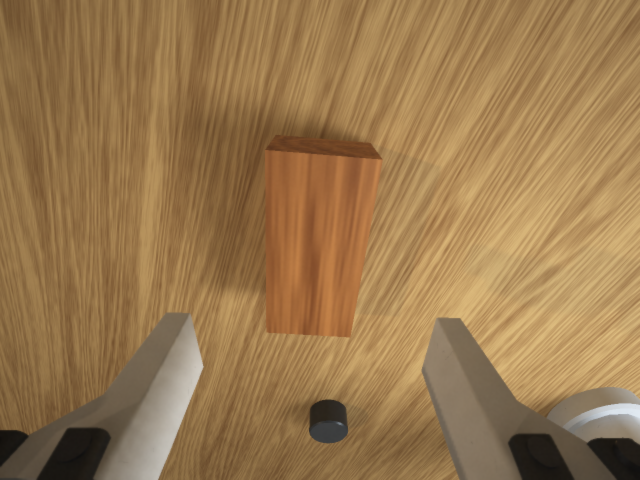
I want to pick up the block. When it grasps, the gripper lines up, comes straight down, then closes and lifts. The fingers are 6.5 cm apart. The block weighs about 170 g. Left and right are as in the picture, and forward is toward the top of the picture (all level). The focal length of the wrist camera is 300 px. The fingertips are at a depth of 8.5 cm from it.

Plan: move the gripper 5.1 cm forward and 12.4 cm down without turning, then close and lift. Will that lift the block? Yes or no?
No

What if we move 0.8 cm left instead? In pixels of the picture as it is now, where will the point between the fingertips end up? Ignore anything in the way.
[285, 344]

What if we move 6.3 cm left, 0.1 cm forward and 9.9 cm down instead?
[205, 206]
